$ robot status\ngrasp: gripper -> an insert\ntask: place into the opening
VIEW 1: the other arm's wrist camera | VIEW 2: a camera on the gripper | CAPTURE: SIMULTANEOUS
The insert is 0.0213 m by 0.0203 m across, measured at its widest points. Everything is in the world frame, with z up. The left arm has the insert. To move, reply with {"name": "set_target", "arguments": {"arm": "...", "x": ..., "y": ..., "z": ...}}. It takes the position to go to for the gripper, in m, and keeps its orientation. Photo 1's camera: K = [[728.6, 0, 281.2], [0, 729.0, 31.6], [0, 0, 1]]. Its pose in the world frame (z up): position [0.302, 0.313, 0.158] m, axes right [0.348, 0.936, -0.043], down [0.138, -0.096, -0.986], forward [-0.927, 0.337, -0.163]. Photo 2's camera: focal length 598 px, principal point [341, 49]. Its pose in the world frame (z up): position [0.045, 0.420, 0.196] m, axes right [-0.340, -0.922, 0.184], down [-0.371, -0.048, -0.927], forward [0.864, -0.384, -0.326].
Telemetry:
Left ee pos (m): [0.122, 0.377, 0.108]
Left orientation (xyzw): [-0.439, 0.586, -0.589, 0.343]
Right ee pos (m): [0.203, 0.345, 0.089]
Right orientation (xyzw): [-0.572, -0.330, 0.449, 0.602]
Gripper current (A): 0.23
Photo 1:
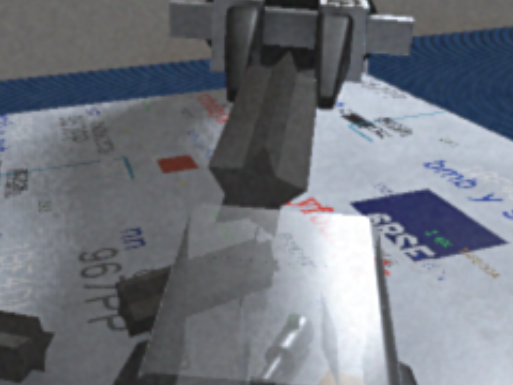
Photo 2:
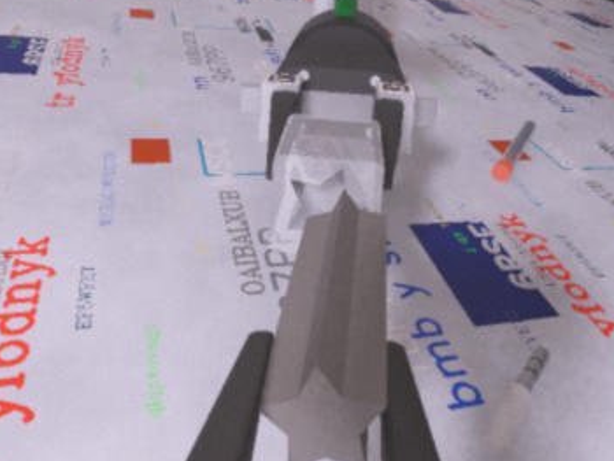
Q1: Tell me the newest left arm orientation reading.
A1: [-0.439, 0.586, -0.589, 0.343]
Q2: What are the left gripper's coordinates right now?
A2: [0.122, 0.377, 0.108]
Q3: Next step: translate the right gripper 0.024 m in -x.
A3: {"name": "set_target", "arguments": {"arm": "right", "x": 0.179, "y": 0.345, "z": 0.089}}
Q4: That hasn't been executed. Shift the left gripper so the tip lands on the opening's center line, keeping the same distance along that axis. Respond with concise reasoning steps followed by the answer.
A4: Now at [0.122, 0.377, 0.108]
Move by [0.002, 0.006, -0.007]
x: 0.122 + 0.002 = 0.124
y: 0.377 + 0.006 = 0.383
z: 0.108 - 0.007 = 0.101
=> {"name": "set_target", "arguments": {"arm": "left", "x": 0.124, "y": 0.383, "z": 0.101}}
